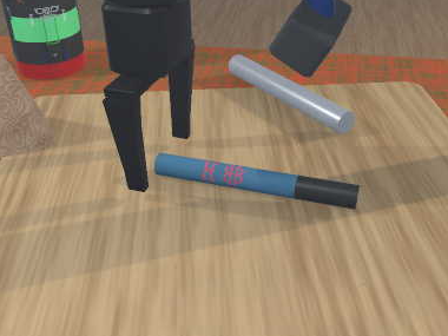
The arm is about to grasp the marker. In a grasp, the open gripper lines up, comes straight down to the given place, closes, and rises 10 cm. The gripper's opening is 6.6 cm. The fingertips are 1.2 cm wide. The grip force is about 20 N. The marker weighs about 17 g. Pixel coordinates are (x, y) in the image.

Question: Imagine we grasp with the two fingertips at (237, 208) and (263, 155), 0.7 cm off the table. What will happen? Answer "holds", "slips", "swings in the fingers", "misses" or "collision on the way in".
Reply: holds
